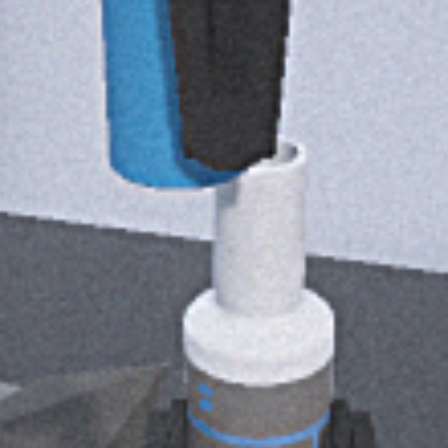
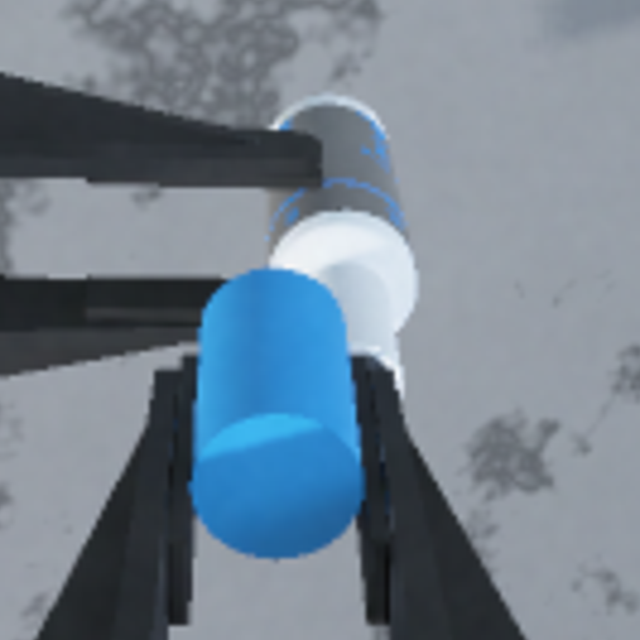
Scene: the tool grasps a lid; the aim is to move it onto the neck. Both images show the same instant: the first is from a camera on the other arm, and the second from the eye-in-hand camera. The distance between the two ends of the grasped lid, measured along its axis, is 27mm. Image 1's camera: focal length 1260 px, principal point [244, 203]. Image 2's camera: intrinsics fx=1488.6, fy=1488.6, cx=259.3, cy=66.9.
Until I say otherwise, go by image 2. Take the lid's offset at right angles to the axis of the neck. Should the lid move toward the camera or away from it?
away
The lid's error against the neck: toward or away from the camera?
Toward
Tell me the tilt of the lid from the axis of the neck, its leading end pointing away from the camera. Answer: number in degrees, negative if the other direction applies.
0
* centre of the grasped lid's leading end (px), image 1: [181, 160]
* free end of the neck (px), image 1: [260, 151]
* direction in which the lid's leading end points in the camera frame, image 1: [0.00, 0.90, 0.44]
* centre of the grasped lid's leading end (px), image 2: [273, 330]
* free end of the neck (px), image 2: [354, 387]
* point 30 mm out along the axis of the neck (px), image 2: [376, 571]
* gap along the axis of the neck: 3 mm
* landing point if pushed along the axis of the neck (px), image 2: [273, 316]
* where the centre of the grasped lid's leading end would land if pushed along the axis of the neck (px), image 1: [182, 187]
